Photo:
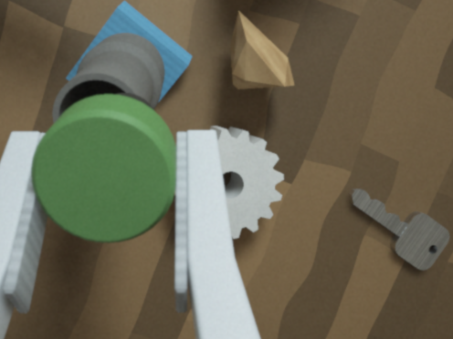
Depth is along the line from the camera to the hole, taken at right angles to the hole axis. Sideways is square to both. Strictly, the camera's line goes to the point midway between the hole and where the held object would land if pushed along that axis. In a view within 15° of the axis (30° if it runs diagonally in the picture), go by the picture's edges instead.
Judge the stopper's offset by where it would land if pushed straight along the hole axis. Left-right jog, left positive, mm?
7 mm
